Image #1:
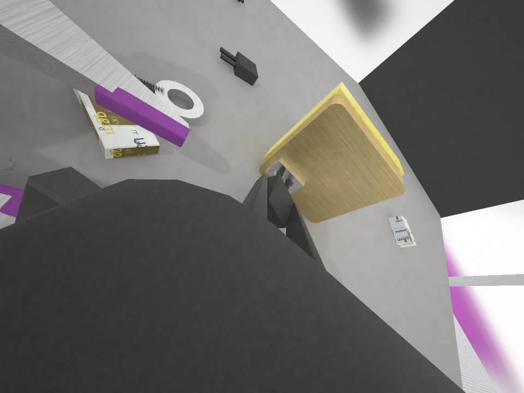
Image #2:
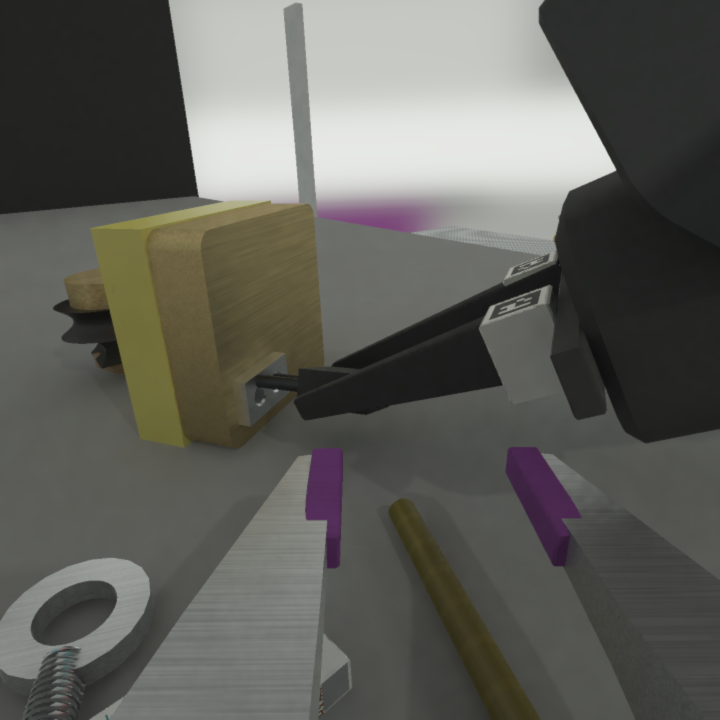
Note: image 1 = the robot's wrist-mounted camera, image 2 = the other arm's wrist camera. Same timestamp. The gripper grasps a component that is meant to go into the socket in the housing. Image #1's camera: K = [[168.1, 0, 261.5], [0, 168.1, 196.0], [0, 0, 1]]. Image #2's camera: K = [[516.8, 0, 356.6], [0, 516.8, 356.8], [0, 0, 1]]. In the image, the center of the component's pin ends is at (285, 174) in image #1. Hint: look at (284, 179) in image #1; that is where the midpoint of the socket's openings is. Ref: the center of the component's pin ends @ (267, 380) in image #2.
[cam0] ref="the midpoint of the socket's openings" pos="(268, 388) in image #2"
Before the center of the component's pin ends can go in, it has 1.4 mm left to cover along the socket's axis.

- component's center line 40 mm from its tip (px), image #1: (270, 210)
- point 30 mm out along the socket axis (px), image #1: (272, 203)
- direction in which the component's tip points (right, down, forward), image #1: [0.34, -0.65, 0.68]
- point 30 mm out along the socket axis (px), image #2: (340, 398)
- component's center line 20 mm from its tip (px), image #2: (315, 385)
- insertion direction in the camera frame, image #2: [-0.93, -0.11, 0.35]
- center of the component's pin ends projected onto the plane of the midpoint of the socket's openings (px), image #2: (263, 379)
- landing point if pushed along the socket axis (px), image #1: (286, 173)

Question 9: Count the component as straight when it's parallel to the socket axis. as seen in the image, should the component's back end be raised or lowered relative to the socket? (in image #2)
it should be lowered.

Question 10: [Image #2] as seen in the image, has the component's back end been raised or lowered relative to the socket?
it's been raised.

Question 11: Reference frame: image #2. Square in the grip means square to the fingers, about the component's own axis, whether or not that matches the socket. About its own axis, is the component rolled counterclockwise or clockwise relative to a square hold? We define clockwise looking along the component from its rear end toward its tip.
clockwise

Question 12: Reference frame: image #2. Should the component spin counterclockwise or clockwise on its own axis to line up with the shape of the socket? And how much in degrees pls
counterclockwise, 21.2 deg

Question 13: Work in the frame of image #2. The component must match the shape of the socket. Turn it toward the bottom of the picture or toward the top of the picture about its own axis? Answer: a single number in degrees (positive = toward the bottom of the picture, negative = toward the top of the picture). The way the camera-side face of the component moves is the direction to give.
21.2

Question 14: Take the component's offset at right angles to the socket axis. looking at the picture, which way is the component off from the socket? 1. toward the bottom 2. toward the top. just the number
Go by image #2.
2

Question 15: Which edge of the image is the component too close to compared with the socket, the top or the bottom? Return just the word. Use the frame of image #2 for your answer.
top

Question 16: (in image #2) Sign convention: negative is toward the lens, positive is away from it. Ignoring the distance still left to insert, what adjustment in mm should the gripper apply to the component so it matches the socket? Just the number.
4.8

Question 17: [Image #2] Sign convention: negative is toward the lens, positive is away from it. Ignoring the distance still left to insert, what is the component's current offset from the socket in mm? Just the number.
-4.8

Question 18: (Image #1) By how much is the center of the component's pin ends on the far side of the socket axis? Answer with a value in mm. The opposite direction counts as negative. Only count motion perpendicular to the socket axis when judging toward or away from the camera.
-5.6

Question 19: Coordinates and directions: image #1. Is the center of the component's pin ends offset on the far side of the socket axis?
no
